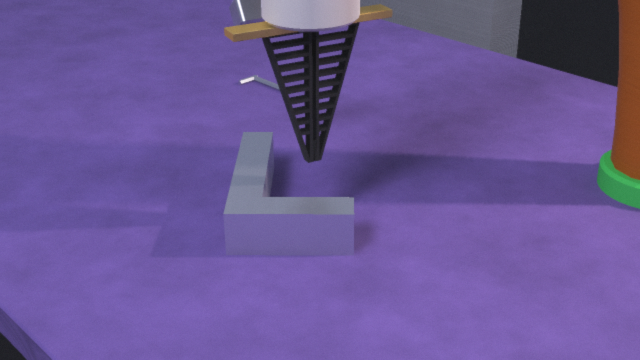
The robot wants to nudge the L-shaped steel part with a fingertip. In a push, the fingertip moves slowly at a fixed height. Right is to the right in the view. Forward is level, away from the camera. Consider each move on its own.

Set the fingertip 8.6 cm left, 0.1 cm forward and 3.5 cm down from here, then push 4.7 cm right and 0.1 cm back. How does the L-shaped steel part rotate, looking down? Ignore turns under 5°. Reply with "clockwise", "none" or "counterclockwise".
none

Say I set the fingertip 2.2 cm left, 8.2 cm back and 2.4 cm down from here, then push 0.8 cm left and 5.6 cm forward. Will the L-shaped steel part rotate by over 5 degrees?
No

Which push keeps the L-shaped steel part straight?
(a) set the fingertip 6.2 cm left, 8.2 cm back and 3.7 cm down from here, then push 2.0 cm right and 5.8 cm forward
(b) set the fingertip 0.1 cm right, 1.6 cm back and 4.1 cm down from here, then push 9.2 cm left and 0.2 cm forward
(a)
